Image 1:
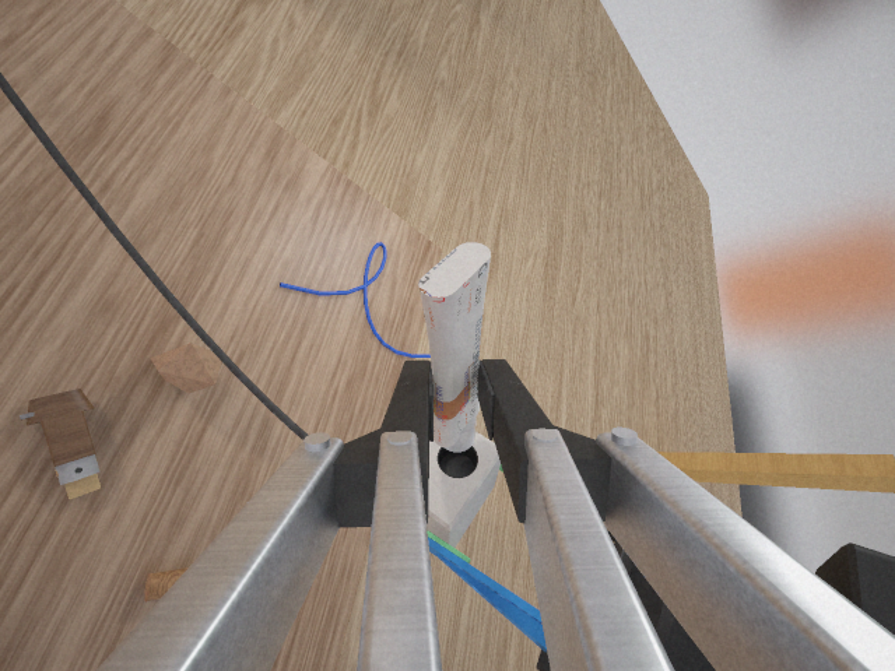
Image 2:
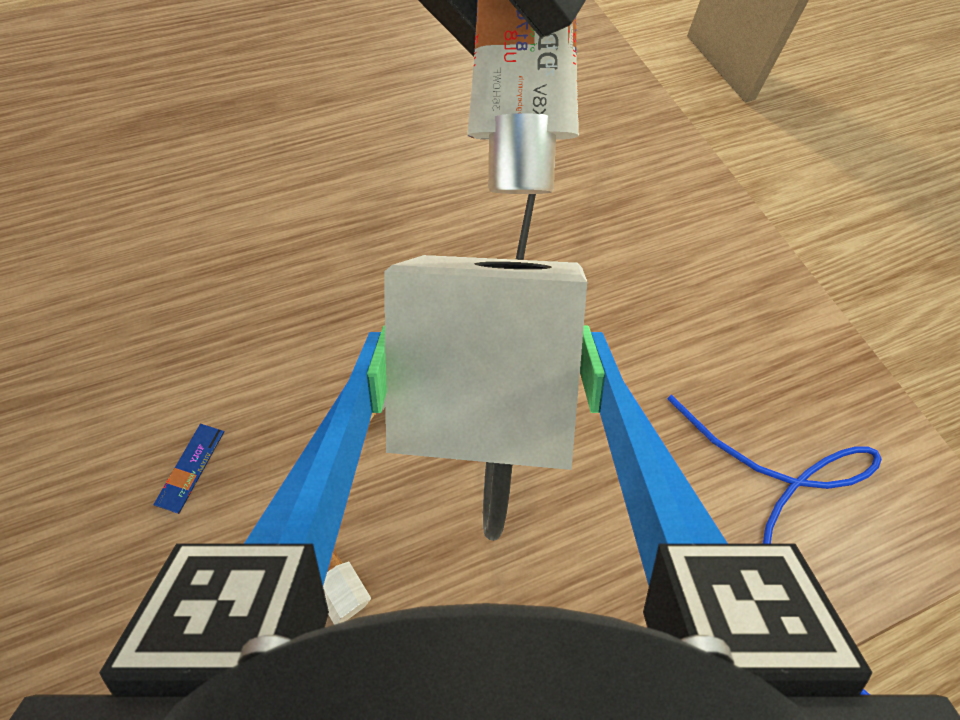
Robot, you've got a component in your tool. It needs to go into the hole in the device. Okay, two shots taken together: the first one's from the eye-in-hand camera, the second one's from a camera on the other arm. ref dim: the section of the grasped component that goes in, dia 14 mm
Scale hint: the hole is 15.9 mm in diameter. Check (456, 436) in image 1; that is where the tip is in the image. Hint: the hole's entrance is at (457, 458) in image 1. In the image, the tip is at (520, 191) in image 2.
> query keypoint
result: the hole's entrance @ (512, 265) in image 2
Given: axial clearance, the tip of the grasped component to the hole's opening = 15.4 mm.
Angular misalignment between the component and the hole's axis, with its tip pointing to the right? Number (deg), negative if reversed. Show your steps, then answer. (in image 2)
Tip at (520, 191)
30 mm back along its center line: (525, 37)
If it were straight, that would be at (528, 35)
The difference has a component of 3.4 px to the left
At about 4.99 px/mm, that's 3.4 / 4.99 = 0.7 mm
Its back end leans asin(0.7 / 30) = 1° that way, so its tip points to the right
So: +1
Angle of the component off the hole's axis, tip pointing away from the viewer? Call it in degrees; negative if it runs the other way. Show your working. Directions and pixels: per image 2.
If it were straight, the component would be seen about 92° from end-on
It's seen about 94° from end-on
Its back end leans 94 - 92 = 2° away from the viewer, so its tip points toward the viewer
So: -2
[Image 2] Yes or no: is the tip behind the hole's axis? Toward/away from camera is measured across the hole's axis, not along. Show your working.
Image 2: tip at (520, 191), hole at (512, 265)
Image 1: tip at (456, 436), hole at (457, 458)
Let g be the gap along the axis, d the offset away from image 2's camera, and s the offset to the right in image 2
s ≈ 0.9 mm
In image 2 it looks 15.5 mm out along the axis: 1.0 g + 0.09 d = 15.5
In image 1 it looks -1.2 mm across the axis (right is positive): -0.91 d + 0.41 s = -1.2
Solving: g = 15.3 mm, d = 1.7 mm
So: yes
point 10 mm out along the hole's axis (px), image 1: (458, 446)
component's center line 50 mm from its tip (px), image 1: (456, 352)
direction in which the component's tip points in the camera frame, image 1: [0.02, 0.68, 0.74]
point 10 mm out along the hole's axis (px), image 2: (515, 217)
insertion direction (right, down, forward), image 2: [-0.04, 0.97, 0.26]
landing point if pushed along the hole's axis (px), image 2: (517, 264)
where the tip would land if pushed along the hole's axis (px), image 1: (455, 454)
